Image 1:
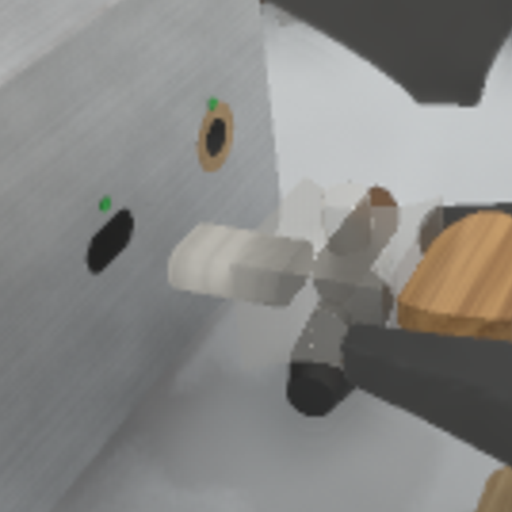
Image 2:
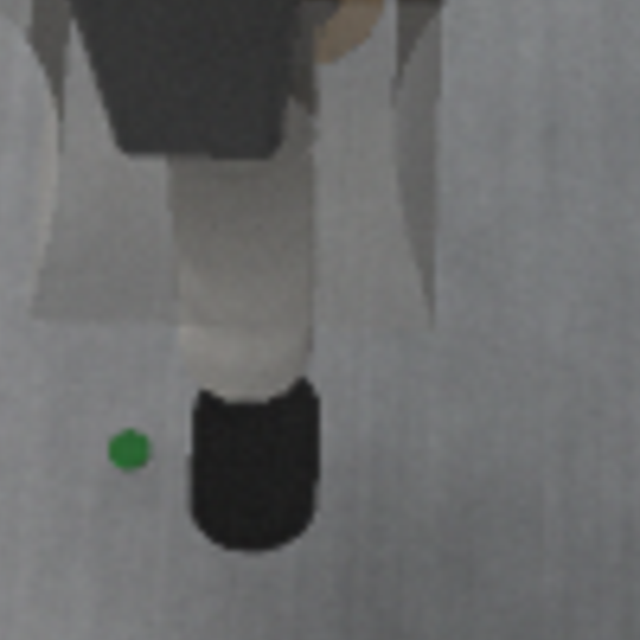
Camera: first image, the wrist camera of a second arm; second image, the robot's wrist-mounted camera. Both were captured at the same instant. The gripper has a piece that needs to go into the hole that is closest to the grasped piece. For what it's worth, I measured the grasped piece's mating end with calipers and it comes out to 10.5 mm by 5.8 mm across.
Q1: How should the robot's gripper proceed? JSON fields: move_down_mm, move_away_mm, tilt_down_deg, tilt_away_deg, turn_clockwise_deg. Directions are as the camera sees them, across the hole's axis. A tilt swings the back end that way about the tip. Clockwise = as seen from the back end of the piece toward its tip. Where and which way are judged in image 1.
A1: {"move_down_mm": 0.0, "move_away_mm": 0.0, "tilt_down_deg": 0, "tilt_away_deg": 0, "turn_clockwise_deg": 0}
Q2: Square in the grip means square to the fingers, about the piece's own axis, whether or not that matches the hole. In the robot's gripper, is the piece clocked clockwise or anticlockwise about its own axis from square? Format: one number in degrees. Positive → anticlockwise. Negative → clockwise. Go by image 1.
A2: 0
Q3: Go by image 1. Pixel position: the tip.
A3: (188, 254)
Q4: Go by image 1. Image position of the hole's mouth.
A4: (110, 241)
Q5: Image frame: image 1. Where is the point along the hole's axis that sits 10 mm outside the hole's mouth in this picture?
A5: (177, 252)
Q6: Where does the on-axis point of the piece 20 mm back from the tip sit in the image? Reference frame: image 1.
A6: (328, 279)
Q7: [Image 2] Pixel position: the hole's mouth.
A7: (254, 455)
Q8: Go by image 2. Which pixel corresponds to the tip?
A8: (249, 307)
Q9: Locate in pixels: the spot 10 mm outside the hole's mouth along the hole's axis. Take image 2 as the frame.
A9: (249, 328)
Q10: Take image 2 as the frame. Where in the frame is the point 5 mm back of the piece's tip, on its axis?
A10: (246, 237)
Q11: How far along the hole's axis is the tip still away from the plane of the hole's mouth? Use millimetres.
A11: 11.6 mm
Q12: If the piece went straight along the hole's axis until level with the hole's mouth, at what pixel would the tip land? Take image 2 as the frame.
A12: (255, 455)
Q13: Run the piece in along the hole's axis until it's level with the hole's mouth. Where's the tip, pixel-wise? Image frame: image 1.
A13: (110, 241)
